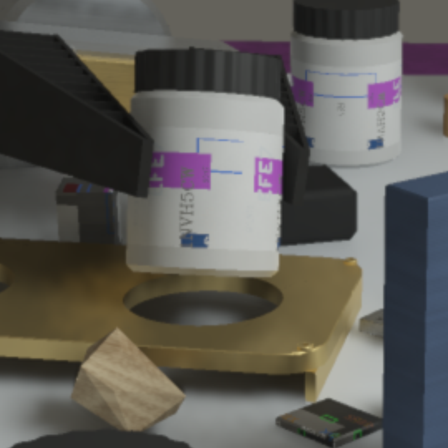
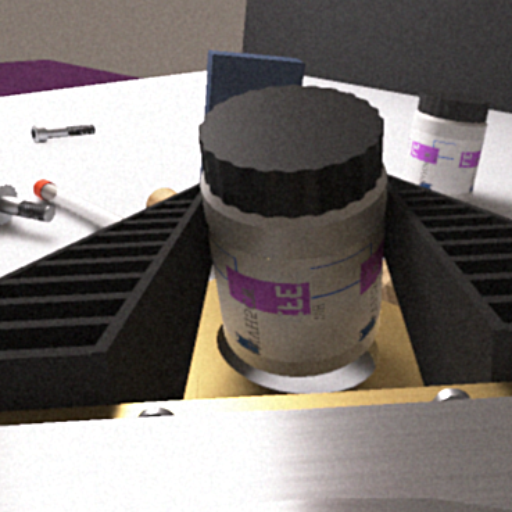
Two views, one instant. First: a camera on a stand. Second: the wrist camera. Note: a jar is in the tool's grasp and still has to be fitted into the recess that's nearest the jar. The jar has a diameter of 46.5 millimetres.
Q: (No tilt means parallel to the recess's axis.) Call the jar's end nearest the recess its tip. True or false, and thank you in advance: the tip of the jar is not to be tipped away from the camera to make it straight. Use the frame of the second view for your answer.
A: True
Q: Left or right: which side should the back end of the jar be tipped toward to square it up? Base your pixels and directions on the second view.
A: Right
